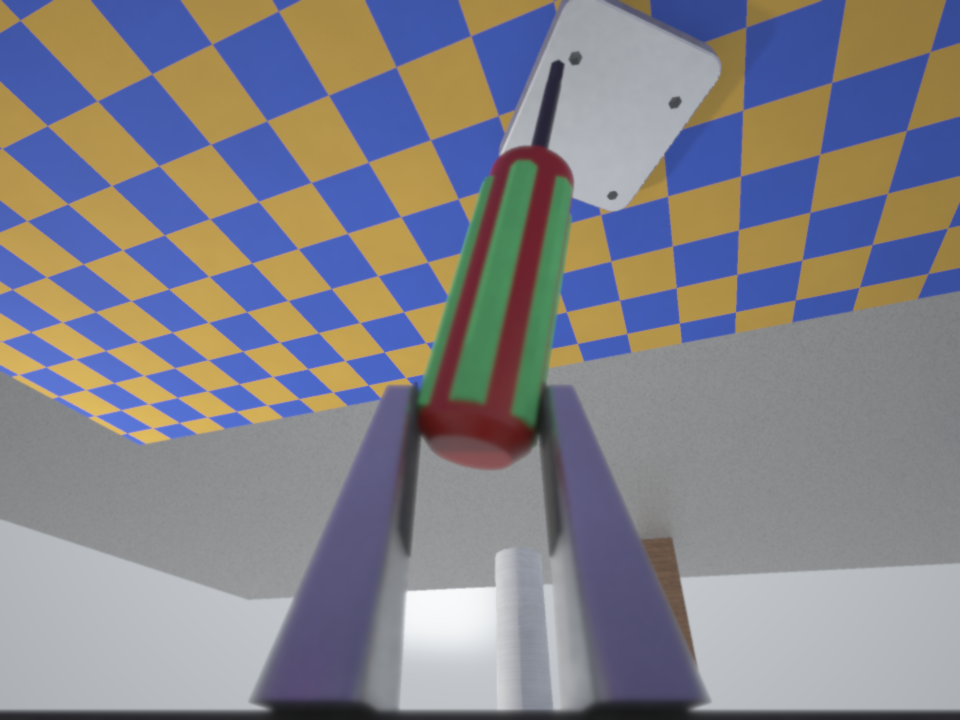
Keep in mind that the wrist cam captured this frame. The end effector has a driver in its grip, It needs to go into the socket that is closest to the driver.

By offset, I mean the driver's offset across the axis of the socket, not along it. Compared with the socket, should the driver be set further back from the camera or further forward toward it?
Further back
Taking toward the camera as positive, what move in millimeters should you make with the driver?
-11.4 mm
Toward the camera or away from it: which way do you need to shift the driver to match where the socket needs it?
Away
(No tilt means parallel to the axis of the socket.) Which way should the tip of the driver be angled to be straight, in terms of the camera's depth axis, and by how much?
Away from the camera, 4°
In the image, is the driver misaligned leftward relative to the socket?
Yes
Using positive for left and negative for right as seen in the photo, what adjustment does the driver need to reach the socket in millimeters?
-5.8 mm
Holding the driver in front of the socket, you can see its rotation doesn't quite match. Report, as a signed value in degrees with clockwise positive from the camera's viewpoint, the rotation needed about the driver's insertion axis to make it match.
+20 degrees
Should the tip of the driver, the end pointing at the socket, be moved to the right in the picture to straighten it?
No
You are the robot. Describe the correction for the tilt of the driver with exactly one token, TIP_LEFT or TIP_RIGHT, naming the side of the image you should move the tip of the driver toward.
TIP_LEFT
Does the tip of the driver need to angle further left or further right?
Further left
